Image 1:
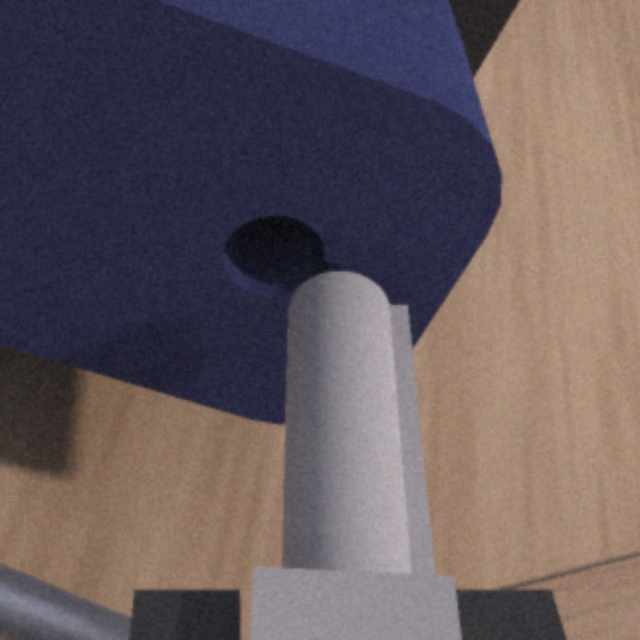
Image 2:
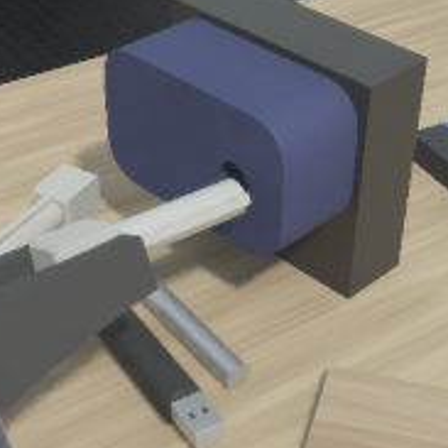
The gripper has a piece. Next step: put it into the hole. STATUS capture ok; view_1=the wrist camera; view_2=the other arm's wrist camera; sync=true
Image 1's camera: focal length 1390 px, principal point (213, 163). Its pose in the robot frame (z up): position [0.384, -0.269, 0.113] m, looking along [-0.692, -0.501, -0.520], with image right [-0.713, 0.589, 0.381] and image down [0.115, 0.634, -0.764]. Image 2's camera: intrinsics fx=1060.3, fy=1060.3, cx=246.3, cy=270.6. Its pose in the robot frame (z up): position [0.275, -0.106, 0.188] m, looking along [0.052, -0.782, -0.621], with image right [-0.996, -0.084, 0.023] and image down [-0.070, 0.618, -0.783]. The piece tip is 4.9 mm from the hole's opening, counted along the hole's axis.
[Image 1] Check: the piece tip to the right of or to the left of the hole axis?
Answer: Right

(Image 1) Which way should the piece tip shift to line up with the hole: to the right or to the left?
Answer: Left

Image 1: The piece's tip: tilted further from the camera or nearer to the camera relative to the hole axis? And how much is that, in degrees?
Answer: Further, 5.2 degrees

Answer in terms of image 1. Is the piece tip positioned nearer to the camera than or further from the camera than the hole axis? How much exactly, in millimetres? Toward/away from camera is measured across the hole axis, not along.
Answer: Further, 2.7 mm

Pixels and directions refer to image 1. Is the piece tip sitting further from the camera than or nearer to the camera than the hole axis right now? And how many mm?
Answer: Further, 2.7 mm

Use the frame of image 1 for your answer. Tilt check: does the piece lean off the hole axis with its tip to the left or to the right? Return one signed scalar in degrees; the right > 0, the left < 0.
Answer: 3.0

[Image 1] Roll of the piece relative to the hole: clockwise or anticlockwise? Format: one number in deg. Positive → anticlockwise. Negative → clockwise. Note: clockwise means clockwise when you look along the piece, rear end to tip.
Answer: 22.4

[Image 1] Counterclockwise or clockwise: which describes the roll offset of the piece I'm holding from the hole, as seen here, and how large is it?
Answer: Counterclockwise, 22.4°.
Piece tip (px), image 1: (339, 310)
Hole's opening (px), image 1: (274, 256)
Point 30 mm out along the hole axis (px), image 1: (289, 510)
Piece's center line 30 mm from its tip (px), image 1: (346, 559)
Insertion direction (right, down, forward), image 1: [0.00, -0.56, 0.83]
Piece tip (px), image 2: (235, 196)
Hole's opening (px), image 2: (232, 178)
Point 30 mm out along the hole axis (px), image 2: (140, 228)
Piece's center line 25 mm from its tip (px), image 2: (152, 229)
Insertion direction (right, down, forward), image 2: [0.70, -0.43, 0.57]
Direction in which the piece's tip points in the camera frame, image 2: [0.76, -0.35, 0.55]
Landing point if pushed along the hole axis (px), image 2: (250, 188)
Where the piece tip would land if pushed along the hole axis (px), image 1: (335, 275)

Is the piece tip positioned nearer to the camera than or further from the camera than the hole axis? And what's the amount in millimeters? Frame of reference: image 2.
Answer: Nearer, 4.4 mm

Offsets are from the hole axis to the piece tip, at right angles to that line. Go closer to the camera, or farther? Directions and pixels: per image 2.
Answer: Farther.

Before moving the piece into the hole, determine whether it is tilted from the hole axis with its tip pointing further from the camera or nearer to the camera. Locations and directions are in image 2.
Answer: Nearer

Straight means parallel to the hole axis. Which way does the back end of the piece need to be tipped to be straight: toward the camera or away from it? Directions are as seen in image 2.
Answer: The back end needs to be tipped toward the camera.
